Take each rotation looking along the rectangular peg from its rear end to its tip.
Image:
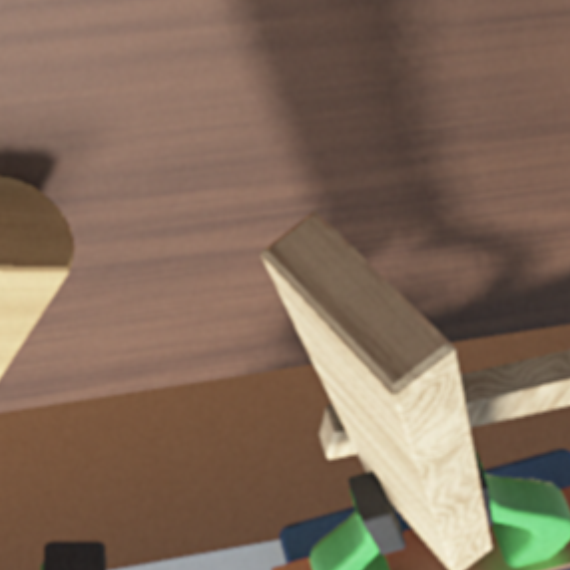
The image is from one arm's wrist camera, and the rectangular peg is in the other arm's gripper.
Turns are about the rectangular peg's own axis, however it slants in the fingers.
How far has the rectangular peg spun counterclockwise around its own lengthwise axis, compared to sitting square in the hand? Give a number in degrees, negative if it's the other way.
-22
